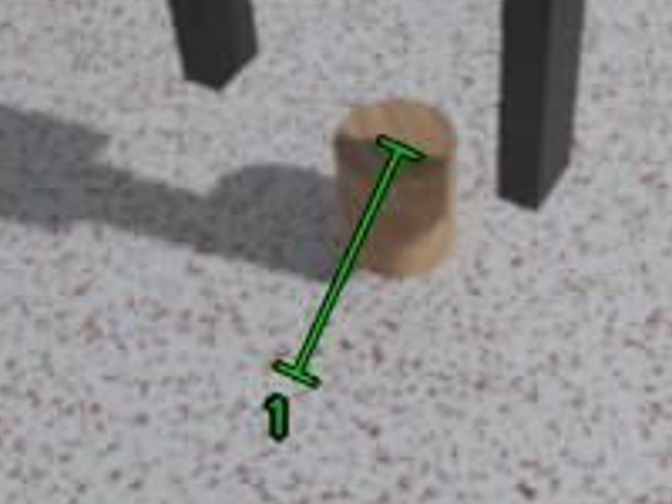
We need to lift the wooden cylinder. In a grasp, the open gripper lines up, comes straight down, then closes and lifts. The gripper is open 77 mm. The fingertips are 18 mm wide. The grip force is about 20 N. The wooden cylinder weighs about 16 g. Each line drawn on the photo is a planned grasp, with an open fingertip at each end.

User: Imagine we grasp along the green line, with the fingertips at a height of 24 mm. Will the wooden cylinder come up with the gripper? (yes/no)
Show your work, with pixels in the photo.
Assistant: Open fingertips: (296, 374) and (399, 148)
Way in: a finger hits the wooden cylinder at (402, 98).
Answer: no
